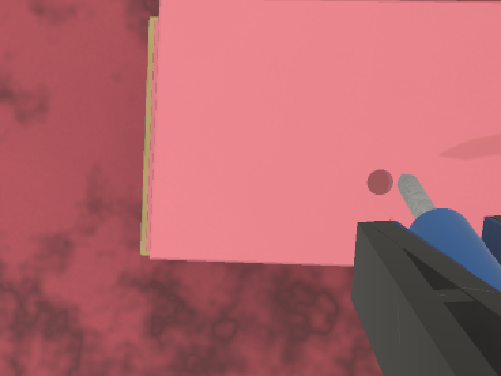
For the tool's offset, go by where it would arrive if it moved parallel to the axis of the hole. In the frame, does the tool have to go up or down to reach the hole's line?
It has to go down in the frame.
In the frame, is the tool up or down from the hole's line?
It's up from the line in the frame.
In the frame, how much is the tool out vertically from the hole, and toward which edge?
1.2 mm, toward the top edge
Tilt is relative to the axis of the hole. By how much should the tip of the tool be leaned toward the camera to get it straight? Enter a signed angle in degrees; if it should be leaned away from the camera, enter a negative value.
10°
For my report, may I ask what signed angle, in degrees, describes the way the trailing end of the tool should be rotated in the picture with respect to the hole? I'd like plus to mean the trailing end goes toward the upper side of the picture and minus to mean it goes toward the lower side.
+18°
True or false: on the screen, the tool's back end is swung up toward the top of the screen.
False
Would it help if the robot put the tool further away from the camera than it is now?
No
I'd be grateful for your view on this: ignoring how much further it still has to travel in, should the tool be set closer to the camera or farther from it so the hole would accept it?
closer
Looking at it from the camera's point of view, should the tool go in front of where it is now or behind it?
front
